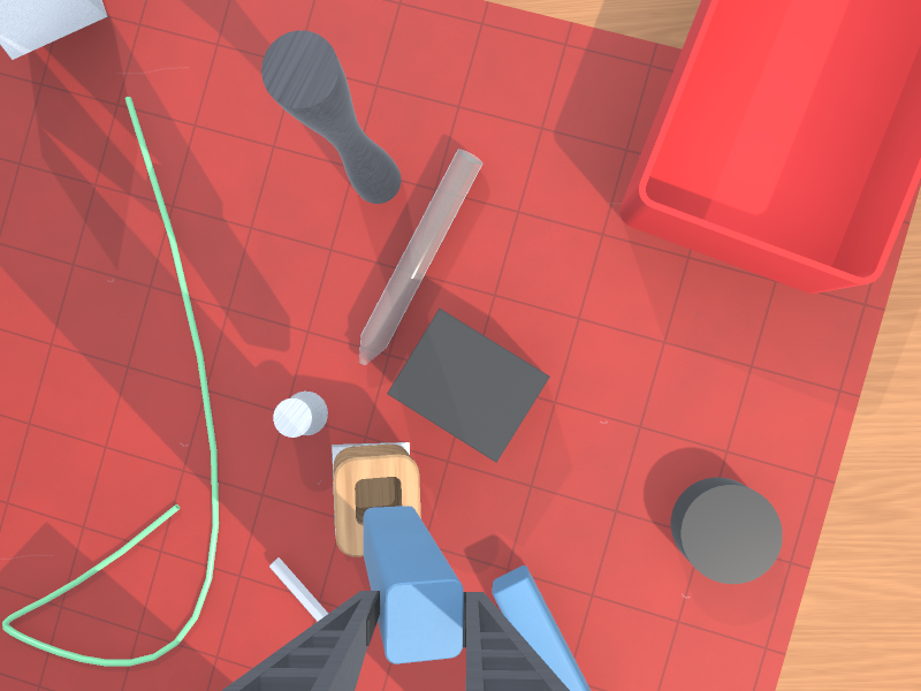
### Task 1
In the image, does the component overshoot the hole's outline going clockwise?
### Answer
Yes.
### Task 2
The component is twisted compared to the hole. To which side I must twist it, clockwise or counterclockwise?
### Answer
Counterclockwise
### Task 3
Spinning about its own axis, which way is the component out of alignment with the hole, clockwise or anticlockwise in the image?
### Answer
It's out clockwise.
